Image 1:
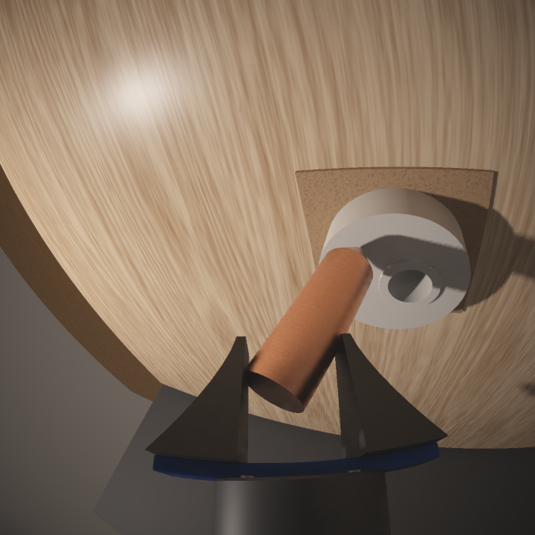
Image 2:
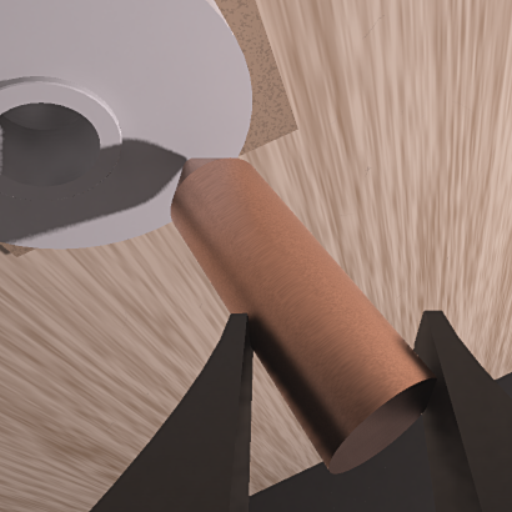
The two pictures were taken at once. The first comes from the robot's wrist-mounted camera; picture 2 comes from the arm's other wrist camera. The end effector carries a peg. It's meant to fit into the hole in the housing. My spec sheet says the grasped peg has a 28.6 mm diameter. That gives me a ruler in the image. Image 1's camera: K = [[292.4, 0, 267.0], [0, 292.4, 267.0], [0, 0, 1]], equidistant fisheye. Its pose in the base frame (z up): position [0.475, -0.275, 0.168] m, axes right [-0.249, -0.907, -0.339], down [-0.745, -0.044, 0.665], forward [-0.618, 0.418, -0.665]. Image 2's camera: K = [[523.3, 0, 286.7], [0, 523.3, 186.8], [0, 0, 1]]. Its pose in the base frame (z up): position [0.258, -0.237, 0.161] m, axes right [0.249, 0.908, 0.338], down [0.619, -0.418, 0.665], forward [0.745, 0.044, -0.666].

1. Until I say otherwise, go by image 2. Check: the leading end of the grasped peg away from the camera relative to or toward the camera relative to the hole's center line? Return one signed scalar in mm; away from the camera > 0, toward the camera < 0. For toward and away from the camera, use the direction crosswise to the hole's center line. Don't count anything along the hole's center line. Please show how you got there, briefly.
Image 2: tip at (192, 165), hole at (44, 147)
Image 1: tip at (358, 251), hole at (410, 287)
Let g be the gap along the axis, d the offset away from image 2's camera, and s the offset to the right in image 2
s ≈ 39.4 mm
In image 2 it looks 6.3 mm out along the axis: 0.61 g + 0.77 d - 0.16 s = 6.3
In image 1 it looks -20.7 mm out along the axis: 0.71 g - 0.64 d - 0.28 s = -20.7
Solving: g = 0.7 mm, d = 15.8 mm
Answer: 15.8

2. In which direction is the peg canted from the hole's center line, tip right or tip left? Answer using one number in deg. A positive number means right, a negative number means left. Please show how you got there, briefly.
Tip at (192, 165)
50 mm back along its center line: (273, 275)
If it were straight, that would be at (235, 292)
The difference has a component of 40.7 px right
At about 3.9 px/mm, that's 40.7 / 3.9 = 10.4 mm
Its back end leans asin(10.4 / 50) = 12° that way, so its tip points left
Answer: -12

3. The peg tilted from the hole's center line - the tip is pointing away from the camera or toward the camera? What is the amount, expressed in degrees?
2° away

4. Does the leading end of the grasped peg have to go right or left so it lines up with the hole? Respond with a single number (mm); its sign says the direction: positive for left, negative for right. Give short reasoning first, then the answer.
Tip at (192, 165), hole at (44, 147)
Gap along the axis ≈ 0.8 mm
Pushed straight in, it lands at (191, 164)
Its miss has a component of 139.6 px right
Scale that way ≈ 3.54 px/mm
Offset = 139.6 / 3.54 = 39.4 mm
Answer: 39.4

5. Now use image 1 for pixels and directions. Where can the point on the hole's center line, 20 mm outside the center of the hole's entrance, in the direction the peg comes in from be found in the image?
(409, 311)

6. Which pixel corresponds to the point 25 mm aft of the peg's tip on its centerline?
(342, 279)

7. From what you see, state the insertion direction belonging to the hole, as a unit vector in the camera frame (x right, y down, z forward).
[0.34, -0.67, 0.67]

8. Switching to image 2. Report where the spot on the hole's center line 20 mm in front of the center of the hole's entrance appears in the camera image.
(47, 196)

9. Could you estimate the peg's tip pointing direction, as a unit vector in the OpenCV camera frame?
[-0.53, -0.58, 0.62]

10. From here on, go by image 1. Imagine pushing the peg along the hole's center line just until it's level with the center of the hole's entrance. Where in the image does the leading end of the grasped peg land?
(358, 250)
